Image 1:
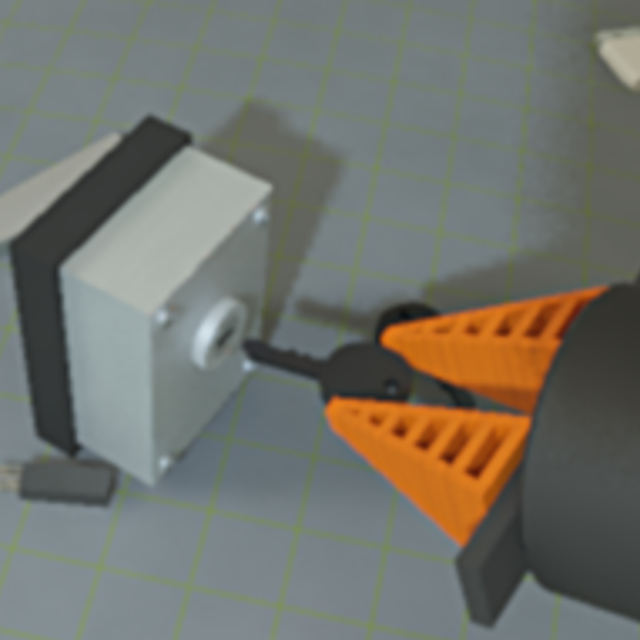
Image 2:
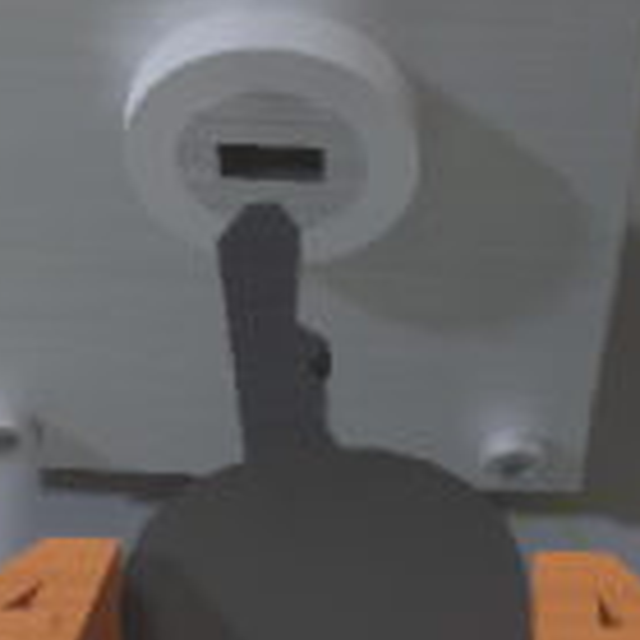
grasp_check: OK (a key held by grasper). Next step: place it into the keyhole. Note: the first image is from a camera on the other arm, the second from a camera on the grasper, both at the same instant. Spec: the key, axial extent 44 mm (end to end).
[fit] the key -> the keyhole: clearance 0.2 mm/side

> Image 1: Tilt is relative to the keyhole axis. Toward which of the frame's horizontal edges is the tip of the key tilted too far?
Toward the bottom edge
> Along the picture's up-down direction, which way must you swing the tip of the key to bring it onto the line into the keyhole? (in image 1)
Upward
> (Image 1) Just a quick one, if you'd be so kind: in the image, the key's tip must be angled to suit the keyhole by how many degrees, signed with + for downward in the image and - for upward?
-12°
